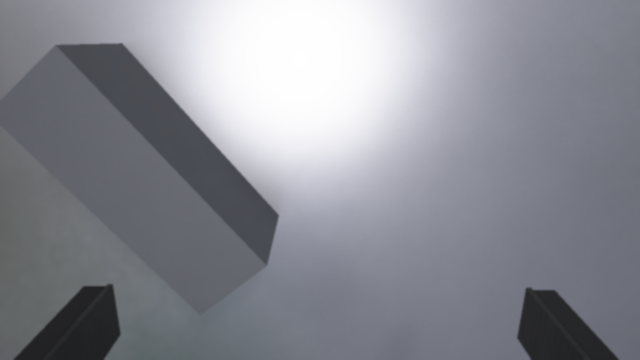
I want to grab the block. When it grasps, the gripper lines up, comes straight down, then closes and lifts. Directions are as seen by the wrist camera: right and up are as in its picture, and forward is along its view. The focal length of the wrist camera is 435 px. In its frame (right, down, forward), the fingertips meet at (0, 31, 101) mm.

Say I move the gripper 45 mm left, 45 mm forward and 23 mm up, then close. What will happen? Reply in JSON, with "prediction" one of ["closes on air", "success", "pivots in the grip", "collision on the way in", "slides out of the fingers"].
{"prediction": "success"}

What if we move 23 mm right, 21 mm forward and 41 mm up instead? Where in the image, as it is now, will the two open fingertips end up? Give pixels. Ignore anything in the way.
(232, 141) and (567, 144)

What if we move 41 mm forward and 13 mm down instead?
(175, 311) and (462, 313)
